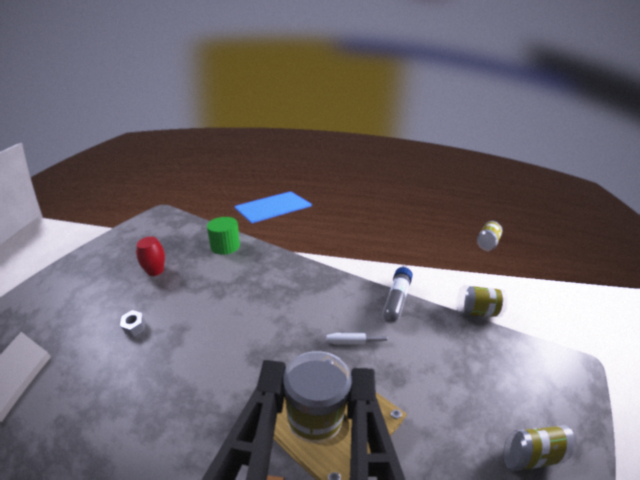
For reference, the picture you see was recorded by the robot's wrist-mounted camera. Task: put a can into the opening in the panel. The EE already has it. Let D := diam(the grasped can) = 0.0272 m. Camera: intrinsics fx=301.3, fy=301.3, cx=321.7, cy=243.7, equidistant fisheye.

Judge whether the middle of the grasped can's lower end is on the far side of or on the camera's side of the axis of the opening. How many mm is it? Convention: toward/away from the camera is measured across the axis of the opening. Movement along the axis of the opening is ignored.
Camera's side, 8.8 mm
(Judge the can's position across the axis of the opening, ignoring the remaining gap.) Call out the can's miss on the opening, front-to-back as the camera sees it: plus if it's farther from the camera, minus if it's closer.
-8.8 mm
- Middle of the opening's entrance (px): (325, 424)
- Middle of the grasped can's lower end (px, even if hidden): (314, 420)
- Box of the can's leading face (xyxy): [291, 401, 337, 440]
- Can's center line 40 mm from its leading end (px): (317, 381)
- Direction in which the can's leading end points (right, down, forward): [-0.05, 0.84, 0.53]
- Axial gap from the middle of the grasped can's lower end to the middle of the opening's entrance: 23.9 mm
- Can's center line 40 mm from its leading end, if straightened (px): (317, 381)
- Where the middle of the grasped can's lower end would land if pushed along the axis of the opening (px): (313, 436)
